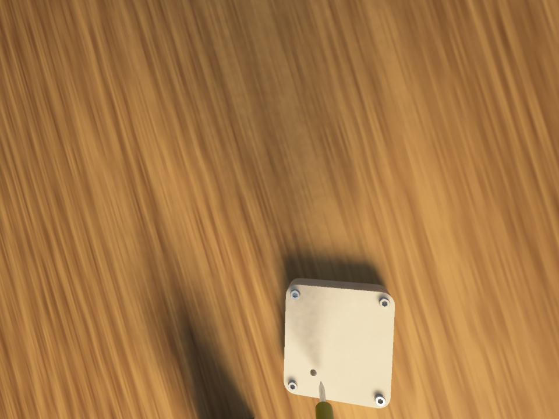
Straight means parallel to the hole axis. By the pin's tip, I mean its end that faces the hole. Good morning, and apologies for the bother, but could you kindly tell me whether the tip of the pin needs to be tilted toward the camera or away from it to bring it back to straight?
Away
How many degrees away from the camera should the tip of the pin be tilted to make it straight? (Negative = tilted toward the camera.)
3°
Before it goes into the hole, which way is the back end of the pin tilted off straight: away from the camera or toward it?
The back end is tilted 3° away from the camera.
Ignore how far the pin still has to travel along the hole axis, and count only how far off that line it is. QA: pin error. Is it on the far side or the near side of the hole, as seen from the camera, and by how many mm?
Far side, 2 mm
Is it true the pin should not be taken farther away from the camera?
Yes
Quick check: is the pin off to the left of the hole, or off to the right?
It's off to the right.
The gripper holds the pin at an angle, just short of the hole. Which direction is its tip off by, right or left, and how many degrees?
Left, 7 degrees
